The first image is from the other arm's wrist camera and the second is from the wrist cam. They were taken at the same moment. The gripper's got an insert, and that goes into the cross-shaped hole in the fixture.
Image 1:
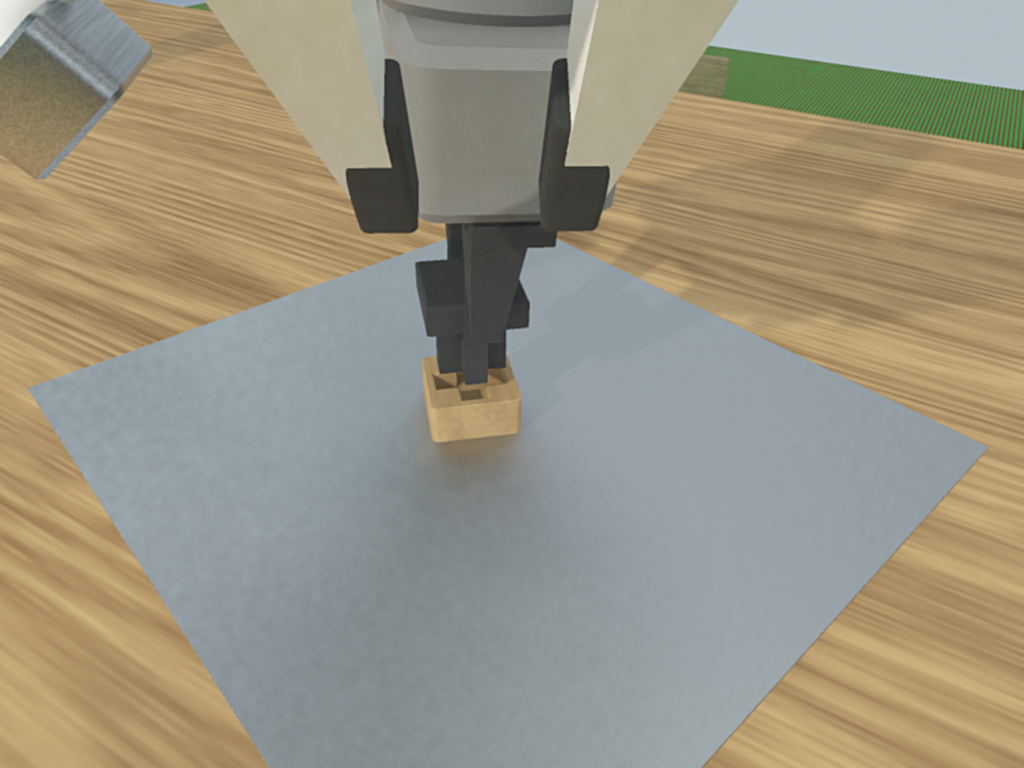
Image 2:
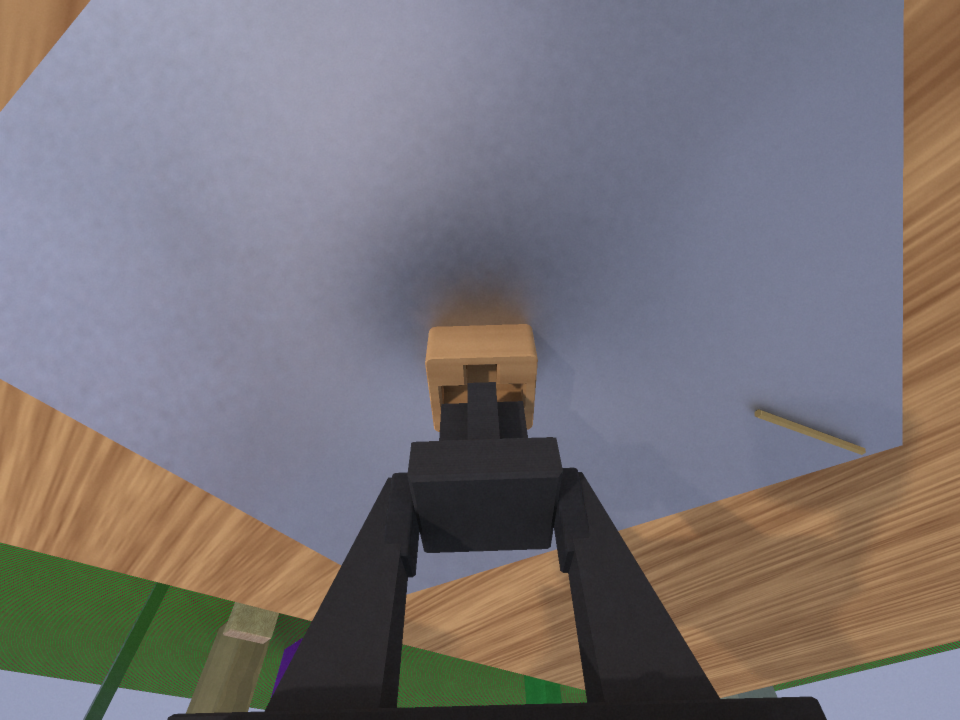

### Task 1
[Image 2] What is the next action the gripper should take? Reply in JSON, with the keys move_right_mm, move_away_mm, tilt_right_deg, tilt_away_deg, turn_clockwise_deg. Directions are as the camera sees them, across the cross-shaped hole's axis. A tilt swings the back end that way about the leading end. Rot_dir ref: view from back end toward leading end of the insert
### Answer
{"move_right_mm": 0.1, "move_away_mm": -0.4, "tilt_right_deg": 0, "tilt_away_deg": 0, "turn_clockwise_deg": 0}
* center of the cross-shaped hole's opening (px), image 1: (470, 377)
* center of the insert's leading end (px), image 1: (471, 364)
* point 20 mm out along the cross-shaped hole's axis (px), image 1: (469, 331)
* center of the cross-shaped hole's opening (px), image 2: (482, 397)
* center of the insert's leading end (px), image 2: (482, 411)
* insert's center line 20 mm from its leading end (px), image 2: (484, 467)
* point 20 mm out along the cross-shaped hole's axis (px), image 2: (484, 449)
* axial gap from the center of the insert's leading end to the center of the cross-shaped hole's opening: 5.7 mm
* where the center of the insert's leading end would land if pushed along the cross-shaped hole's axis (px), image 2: (482, 398)
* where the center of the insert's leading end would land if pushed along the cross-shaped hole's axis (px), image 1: (471, 377)
